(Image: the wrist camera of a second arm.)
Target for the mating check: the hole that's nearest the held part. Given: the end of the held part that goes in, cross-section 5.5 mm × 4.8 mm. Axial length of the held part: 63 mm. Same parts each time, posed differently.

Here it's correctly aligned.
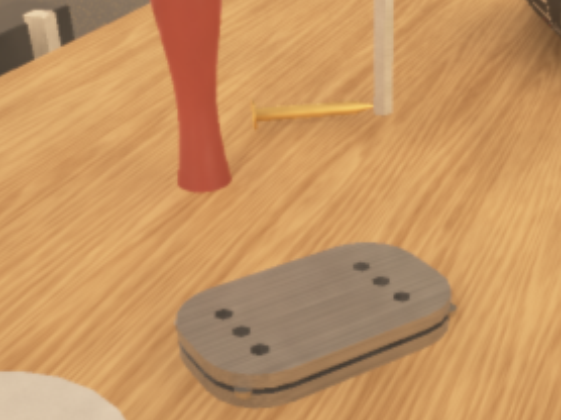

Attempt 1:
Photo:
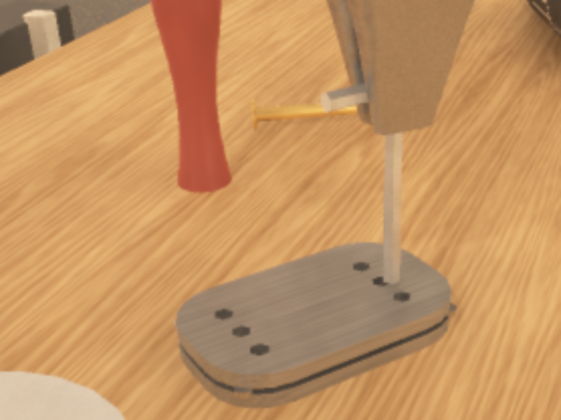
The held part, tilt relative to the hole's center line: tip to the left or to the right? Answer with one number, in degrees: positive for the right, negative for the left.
0
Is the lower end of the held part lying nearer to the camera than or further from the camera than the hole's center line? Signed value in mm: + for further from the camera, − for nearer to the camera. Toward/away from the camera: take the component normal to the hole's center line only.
-1.3
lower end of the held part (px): (391, 280)
